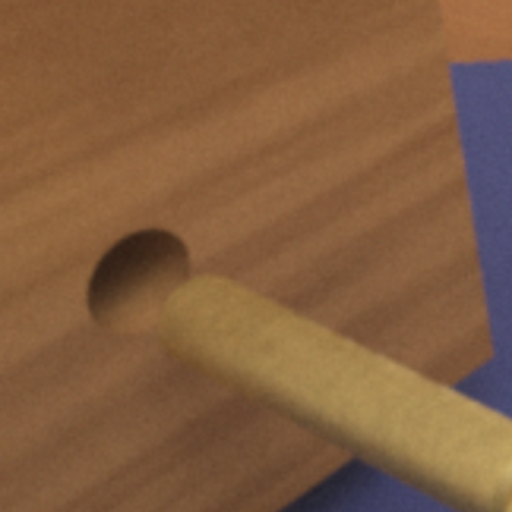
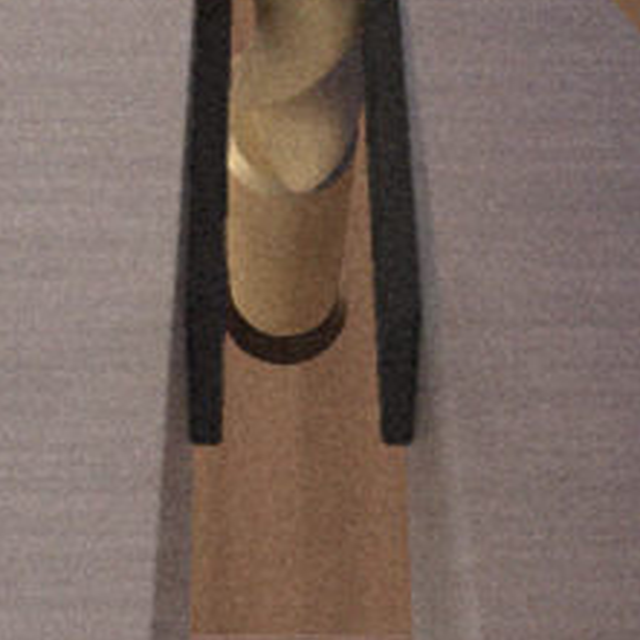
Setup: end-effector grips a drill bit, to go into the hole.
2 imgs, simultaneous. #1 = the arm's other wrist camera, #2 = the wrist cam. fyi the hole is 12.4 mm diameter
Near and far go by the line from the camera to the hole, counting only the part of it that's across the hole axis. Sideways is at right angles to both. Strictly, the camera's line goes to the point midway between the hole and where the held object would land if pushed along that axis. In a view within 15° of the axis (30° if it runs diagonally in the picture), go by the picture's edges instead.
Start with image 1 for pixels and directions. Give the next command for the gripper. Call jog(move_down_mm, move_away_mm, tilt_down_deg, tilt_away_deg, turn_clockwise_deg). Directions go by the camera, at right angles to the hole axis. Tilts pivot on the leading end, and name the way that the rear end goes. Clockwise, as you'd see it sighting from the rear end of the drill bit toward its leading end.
jog(-0.6, 0.4, 0, 0, 0)
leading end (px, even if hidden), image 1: (192, 314)
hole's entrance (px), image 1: (140, 281)
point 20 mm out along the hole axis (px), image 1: (258, 342)
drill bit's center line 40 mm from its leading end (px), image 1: (457, 451)
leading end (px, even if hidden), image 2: (284, 284)
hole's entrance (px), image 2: (284, 300)
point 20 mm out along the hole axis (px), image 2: (285, 252)
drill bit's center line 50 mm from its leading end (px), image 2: (288, 127)
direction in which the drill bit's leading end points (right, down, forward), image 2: [0.00, 0.34, 0.94]
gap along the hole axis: 10.1 mm
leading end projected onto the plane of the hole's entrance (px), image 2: (283, 307)
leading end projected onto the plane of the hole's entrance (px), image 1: (134, 284)
